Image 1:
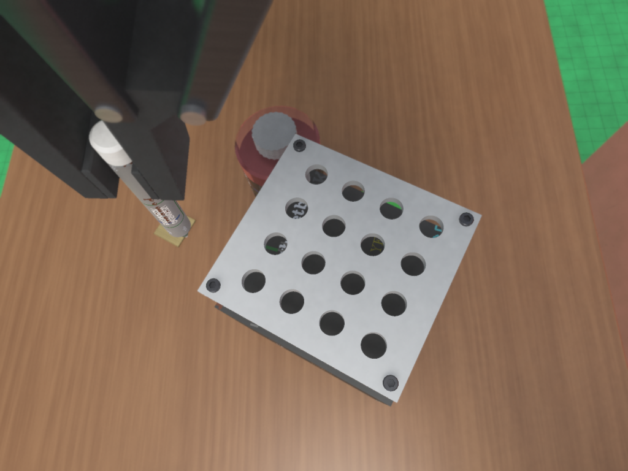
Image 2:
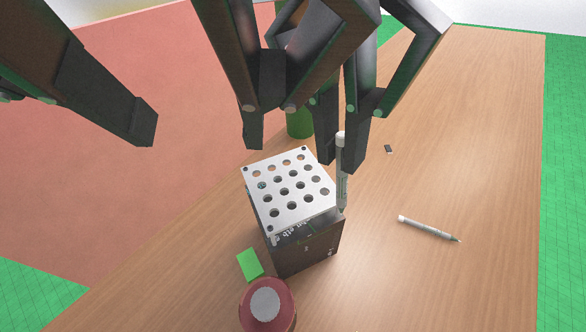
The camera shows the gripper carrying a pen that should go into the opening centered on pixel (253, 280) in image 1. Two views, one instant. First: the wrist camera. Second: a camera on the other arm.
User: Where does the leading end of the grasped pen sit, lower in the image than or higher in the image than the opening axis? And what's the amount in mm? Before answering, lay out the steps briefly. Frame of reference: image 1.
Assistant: Bottom at (186, 236), opening at (253, 280)
Gap along the axis ≈ 8.0 mm
Pushed straight in, it lands at (192, 241)
Its miss has a component of 40.5 px toward the top of the picture
Scale that way ≈ 2.09 px/mm
Offset = 40.5 / 2.09 = 19.4 mm
=> 19.4 mm higher
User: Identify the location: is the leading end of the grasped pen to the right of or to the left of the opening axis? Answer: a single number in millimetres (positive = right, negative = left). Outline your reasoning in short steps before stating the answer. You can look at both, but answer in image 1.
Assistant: Bottom at (186, 236), opening at (253, 280)
Gap along the axis ≈ 8.0 mm
Pushed straight in, it lands at (192, 241)
Its miss has a component of 64.0 px left
Scale that way ≈ 2.13 px/mm
Offset = 64.0 / 2.13 = 30.0 mm
=> -30.0
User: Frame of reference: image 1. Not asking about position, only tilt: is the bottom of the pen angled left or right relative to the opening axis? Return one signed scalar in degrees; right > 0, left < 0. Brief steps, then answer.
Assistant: Bottom at (186, 236)
50 mm back along its center line: (155, 195)
If it were straight, that would be at (135, 188)
The difference has a component of 19.9 px right
At about 2.83 px/mm, that's 19.9 / 2.83 = 7.0 mm
Its top leans asin(7.0 / 50) = 8° that way, so its bottom points left
=> -8
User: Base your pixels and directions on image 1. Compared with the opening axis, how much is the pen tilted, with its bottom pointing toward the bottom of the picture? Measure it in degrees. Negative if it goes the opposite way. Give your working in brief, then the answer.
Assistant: Bottom at (186, 236)
50 mm back along its center line: (155, 195)
If it were straight, that would be at (135, 188)
The difference has a component of 7.0 px toward the bottom of the picture
At about 2.67 px/mm, that's 7.0 / 2.67 = 2.6 mm
Its top leans asin(2.6 / 50) = 3° that way, so its bottom points toward the top of the picture
=> -3
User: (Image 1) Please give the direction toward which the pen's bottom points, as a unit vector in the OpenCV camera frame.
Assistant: [-0.07, 0.28, 0.96]
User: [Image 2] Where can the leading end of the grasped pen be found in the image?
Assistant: (341, 214)
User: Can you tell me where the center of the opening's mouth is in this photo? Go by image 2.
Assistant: (324, 191)
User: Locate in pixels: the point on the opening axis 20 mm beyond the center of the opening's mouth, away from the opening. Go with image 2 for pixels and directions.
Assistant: (325, 180)
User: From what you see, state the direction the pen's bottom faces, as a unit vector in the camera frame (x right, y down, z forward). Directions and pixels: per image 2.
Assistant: [0.14, 0.76, 0.64]
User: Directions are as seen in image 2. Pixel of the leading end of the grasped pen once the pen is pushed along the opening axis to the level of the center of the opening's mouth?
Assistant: (340, 218)
